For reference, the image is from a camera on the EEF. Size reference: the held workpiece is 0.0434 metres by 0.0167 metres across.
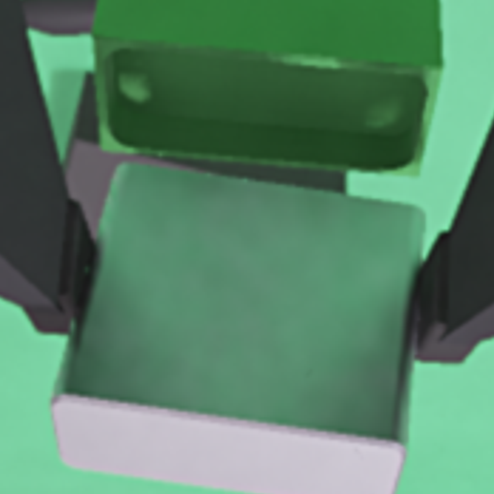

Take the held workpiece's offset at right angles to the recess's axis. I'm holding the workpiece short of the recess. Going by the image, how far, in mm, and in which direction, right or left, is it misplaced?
1.6 mm, right
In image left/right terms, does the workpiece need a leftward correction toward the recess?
Yes
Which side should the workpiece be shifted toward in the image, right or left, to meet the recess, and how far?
Left, 1.6 mm
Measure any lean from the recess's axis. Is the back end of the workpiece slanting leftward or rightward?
It slants leftward.
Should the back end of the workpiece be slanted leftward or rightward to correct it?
It should be slanted rightward.
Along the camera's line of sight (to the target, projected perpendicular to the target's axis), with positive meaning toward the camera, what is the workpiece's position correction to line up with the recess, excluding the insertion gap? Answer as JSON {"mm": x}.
{"mm": 8.8}
